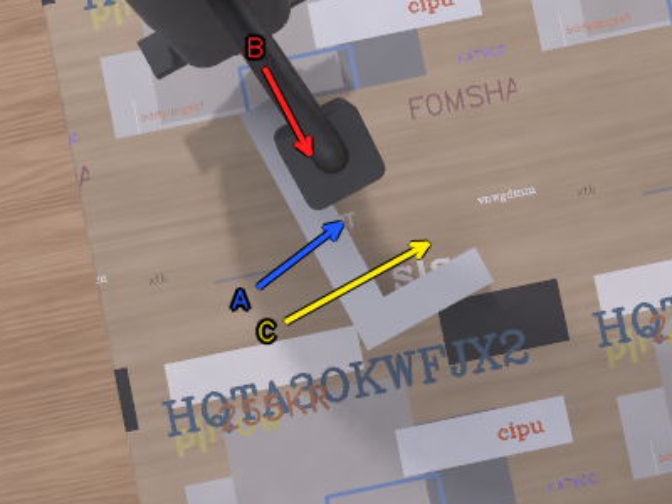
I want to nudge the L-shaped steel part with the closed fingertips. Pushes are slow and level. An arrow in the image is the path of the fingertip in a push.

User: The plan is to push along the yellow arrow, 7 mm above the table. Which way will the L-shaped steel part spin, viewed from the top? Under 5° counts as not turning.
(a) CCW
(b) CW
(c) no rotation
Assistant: a
